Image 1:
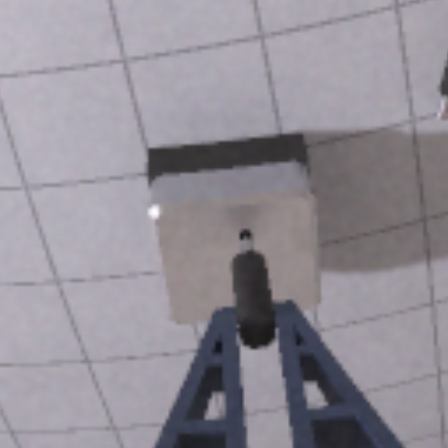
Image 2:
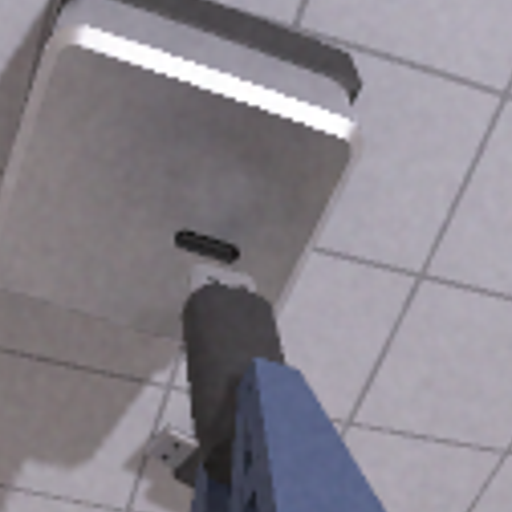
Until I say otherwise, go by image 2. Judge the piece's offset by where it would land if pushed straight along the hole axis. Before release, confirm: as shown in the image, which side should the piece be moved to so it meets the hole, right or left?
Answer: Left
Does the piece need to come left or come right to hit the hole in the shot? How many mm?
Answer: Left, 1.7 mm
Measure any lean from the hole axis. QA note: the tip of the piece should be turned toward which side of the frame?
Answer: Right
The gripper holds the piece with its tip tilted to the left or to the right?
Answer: The tip is tilted to the left.
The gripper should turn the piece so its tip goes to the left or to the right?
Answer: So the tip goes to the right.
